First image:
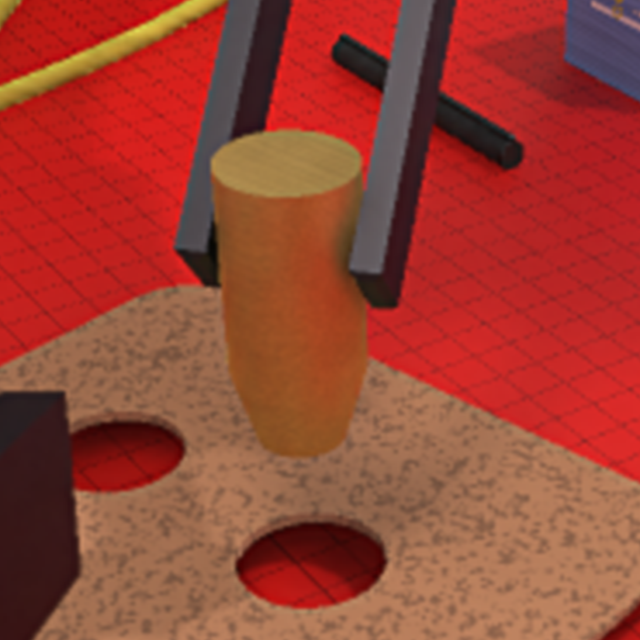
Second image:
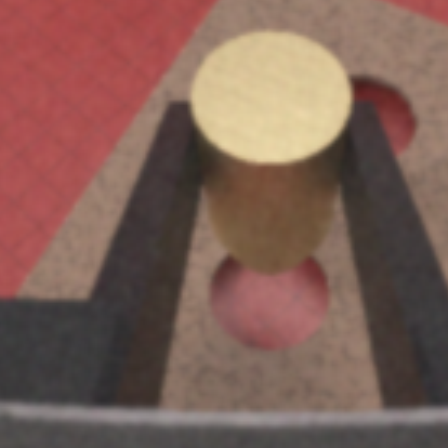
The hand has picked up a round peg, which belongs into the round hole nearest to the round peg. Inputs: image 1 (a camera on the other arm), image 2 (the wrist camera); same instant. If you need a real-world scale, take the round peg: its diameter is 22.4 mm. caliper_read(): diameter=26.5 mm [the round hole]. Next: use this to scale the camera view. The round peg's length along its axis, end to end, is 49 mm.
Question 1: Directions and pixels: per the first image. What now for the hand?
It's lined up and straight, so slide it straight in.
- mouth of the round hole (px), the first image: [311, 559]
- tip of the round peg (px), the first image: [302, 432]
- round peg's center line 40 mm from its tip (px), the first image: [289, 216]
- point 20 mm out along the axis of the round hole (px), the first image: [306, 466]
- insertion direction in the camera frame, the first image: [-0.04, 0.81, 0.58]
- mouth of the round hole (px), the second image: [269, 292]
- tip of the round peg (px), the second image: [270, 239]
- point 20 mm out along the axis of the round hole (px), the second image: [269, 256]
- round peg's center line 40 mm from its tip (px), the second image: [270, 128]
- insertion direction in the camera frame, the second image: [0.00, 0.53, 0.85]
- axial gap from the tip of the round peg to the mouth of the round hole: 27.2 mm
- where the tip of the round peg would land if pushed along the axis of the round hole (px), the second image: [270, 291]
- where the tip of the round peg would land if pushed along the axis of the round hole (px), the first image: [309, 559]
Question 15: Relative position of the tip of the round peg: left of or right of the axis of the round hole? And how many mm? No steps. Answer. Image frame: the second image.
right, 0.2 mm
